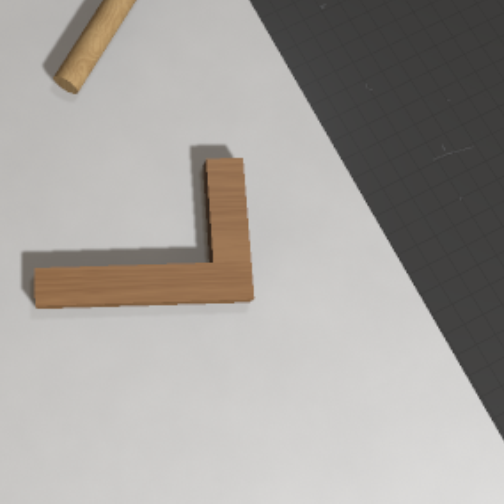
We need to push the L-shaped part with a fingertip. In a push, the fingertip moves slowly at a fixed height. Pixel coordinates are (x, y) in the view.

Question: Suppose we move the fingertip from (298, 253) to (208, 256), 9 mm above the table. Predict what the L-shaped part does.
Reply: It slides along with almost no turn.

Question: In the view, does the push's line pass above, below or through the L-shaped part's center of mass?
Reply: Through it

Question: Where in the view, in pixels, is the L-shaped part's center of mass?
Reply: (171, 260)

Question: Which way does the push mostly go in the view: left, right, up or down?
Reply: left
